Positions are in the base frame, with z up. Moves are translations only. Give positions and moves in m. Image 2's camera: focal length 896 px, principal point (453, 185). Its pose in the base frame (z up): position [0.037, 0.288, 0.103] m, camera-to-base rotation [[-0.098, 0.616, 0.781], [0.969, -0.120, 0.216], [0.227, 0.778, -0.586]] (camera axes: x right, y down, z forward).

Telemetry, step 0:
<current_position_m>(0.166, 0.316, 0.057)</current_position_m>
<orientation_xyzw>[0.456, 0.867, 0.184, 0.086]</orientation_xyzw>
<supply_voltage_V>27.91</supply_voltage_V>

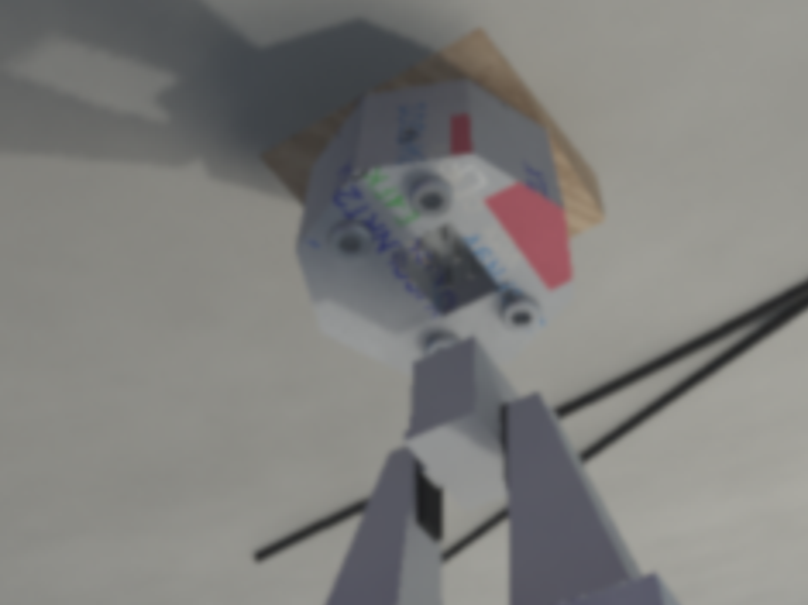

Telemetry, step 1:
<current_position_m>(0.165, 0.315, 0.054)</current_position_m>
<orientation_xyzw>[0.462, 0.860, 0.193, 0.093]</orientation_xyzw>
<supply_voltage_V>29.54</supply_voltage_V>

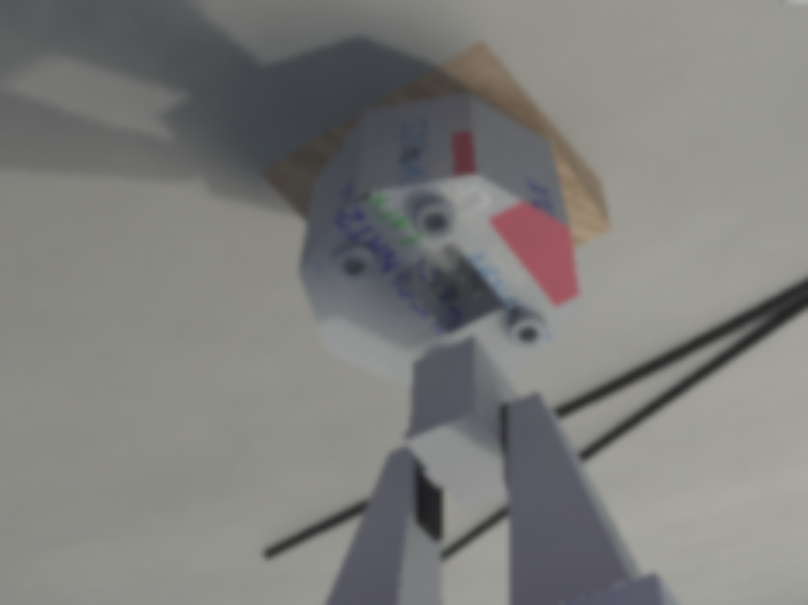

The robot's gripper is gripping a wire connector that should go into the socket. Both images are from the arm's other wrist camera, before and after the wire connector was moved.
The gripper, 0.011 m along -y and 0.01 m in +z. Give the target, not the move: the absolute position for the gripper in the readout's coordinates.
(0.165, 0.304, 0.064)
